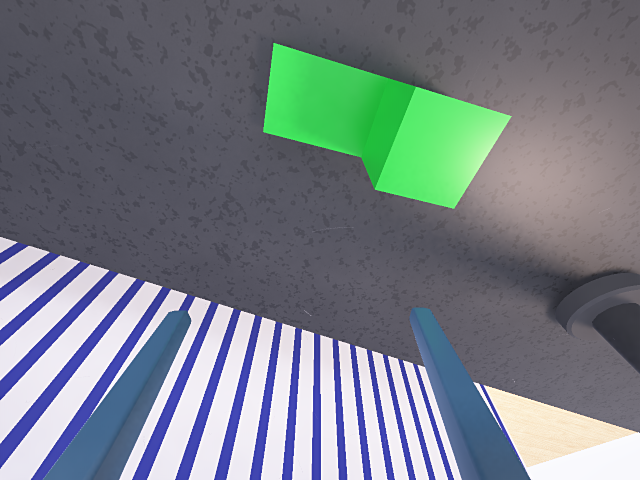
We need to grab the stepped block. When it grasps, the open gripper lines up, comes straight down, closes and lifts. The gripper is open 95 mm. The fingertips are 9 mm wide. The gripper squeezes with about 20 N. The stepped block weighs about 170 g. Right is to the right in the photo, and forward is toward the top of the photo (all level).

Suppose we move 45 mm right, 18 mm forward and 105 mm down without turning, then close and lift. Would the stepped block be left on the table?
Yes.

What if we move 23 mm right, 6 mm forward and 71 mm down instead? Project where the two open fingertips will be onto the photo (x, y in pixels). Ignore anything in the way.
[268, 218] and [416, 216]

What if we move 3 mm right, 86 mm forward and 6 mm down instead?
[113, 81] and [486, 74]

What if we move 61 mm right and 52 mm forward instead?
[333, 207] and [639, 203]

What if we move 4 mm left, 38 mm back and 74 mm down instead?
[239, 268] and [366, 266]

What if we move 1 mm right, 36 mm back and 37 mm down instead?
[231, 304] and [382, 303]

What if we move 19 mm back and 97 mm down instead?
[247, 229] and [369, 227]

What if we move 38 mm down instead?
[218, 258] and [390, 256]

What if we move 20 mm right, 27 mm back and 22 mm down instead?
[254, 314] and [424, 312]
